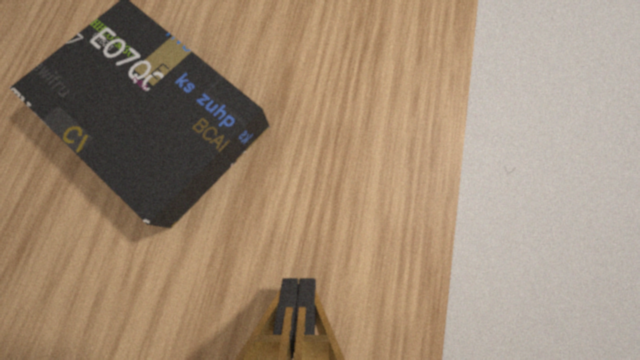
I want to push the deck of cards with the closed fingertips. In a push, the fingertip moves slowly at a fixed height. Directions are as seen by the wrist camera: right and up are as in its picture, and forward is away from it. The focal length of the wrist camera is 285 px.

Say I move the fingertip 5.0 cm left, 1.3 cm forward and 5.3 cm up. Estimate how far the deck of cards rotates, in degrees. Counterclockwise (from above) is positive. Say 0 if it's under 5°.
0

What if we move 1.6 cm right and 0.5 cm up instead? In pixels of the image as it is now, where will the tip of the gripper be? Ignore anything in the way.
[345, 273]

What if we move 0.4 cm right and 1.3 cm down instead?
[310, 325]

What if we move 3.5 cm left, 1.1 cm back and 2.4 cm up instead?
[185, 224]
